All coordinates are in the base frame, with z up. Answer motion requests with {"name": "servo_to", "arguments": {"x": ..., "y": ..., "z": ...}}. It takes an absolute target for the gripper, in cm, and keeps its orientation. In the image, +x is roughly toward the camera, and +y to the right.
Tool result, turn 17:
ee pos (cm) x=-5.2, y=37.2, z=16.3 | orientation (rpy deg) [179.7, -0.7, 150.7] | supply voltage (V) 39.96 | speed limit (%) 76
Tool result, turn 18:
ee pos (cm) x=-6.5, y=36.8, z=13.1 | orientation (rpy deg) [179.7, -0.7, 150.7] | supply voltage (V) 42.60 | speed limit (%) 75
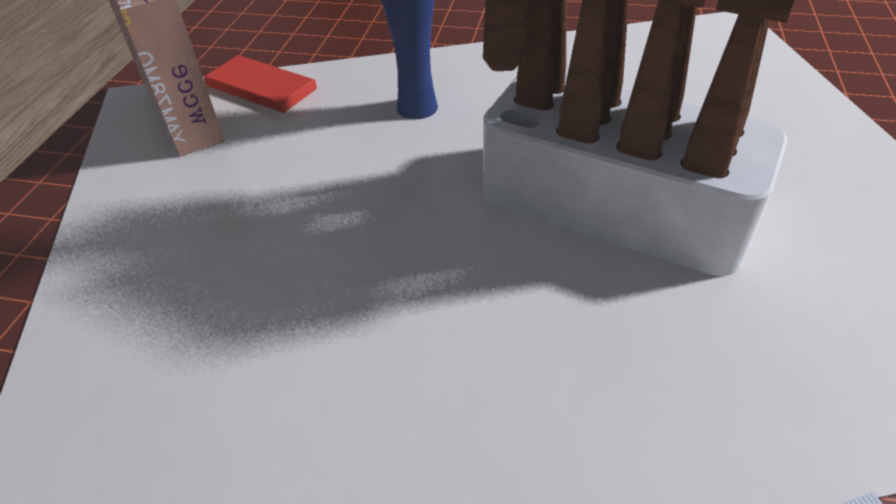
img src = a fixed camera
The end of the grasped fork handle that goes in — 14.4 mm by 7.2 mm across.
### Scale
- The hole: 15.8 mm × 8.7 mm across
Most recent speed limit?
75%

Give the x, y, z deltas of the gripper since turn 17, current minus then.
x=-1.3, y=-0.4, z=-3.2

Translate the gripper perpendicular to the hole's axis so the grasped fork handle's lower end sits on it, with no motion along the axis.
{"name": "servo_to", "arguments": {"x": -6.4, "y": 37.5, "z": 13.1}}

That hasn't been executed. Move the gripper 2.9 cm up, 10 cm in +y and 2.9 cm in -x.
{"name": "servo_to", "arguments": {"x": -9.4, "y": 46.8, "z": 16.0}}
